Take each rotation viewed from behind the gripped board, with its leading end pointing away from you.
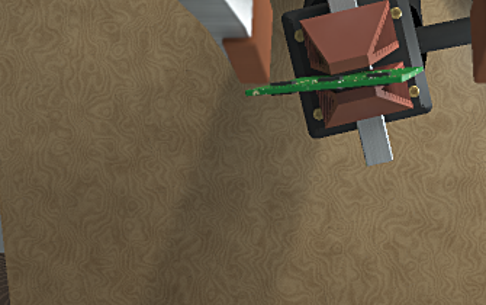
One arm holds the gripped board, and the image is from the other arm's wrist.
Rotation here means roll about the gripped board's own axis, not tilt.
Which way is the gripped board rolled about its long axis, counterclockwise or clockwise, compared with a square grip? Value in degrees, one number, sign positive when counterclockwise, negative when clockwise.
7.2
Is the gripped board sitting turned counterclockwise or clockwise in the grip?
Counterclockwise
